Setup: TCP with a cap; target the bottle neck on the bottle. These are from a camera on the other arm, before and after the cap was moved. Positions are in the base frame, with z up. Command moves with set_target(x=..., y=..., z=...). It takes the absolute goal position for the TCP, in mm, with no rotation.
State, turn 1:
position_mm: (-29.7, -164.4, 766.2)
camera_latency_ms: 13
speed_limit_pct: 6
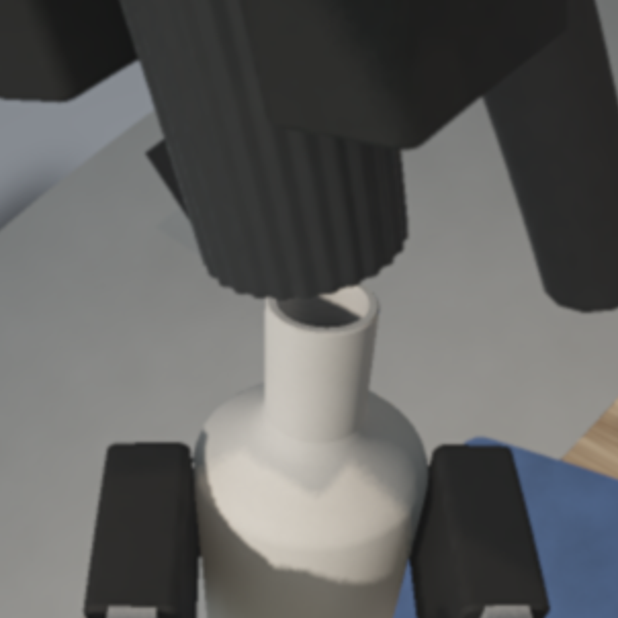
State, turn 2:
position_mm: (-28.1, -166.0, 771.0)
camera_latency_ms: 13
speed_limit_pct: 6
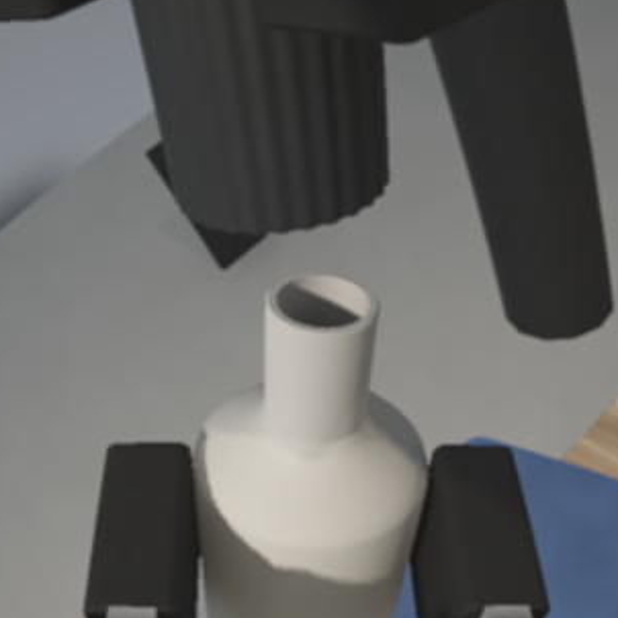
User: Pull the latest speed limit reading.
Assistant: 6%

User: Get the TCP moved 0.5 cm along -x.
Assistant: set_target(x=-33.1, y=-166.0, z=771.0)

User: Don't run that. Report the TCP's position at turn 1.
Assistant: (-29.7, -164.4, 766.2)
